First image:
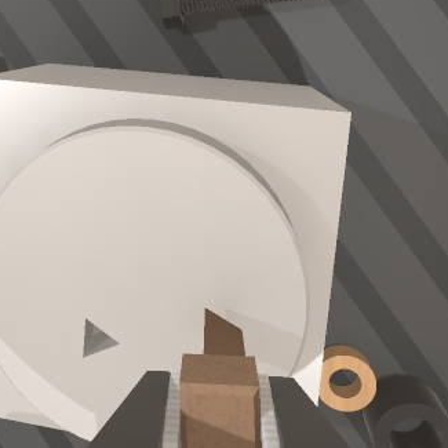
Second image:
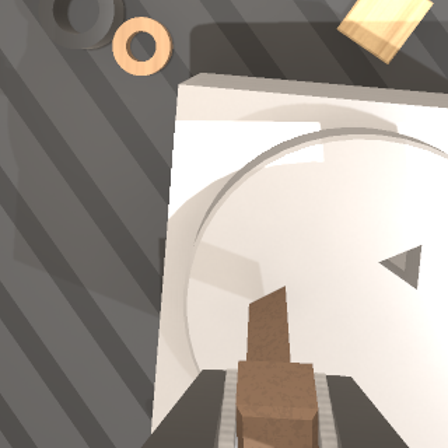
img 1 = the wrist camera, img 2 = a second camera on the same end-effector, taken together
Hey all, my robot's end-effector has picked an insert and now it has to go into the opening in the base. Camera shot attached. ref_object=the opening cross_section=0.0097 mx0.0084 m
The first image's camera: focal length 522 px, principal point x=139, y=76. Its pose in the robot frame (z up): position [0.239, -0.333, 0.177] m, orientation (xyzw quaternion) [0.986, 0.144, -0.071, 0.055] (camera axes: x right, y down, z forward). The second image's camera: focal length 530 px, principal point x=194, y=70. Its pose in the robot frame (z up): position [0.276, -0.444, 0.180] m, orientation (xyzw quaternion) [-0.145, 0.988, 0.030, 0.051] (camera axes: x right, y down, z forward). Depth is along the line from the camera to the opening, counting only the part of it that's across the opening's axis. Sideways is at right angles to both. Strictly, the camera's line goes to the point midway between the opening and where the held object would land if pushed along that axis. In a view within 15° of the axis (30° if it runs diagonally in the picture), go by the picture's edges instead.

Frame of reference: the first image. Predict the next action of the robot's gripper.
Tilt the insert's tail end 8 deg away from the camera, pivoting on its tip. Turn it 7 deg clockwise, as seen from its tail end. Move the insert 25 mm left and 13 mm away from the camera. Then guide it straight in.
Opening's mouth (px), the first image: x=96, y=340
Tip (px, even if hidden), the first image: x=217, y=327
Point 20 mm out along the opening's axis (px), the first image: x=71, y=400
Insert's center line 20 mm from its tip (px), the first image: x=219, y=377
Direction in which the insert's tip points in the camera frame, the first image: [0.14, 0.05, 0.99]
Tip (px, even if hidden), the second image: x=273, y=303
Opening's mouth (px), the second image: x=405, y=265
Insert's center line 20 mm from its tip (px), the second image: x=275, y=373
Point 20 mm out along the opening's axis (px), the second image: x=438, y=313
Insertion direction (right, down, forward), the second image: [0.11, -0.05, 0.99]
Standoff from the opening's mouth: 4 mm
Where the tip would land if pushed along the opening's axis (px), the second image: x=272, y=294
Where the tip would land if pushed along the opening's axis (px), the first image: x=217, y=317
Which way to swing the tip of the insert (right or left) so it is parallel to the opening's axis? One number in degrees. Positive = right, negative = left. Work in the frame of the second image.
-4
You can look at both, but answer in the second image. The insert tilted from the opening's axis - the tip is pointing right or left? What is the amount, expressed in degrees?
4 deg right
